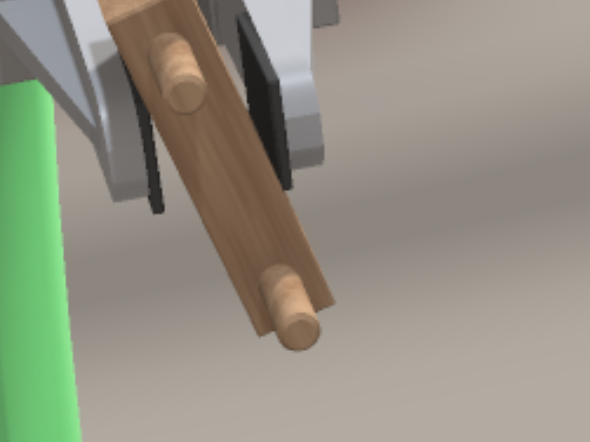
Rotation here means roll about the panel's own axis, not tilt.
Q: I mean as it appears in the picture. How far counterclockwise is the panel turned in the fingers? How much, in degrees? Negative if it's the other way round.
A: 16
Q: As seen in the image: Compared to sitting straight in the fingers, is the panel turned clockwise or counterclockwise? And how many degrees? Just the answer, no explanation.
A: 16 degrees counterclockwise
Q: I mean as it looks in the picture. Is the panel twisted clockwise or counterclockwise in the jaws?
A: Counterclockwise
